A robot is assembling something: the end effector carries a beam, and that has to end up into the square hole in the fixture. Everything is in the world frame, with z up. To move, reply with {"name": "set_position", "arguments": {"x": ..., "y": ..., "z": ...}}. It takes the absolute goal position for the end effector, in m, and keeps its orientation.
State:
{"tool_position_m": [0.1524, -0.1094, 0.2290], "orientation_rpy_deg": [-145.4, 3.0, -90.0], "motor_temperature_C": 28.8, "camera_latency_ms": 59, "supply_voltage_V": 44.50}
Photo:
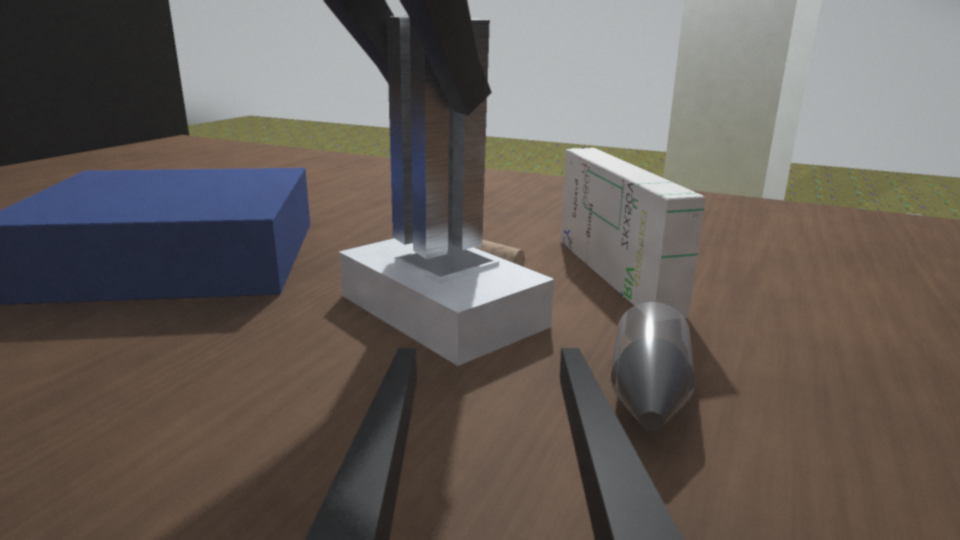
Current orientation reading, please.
[-145.4, 3.0, -90.0]
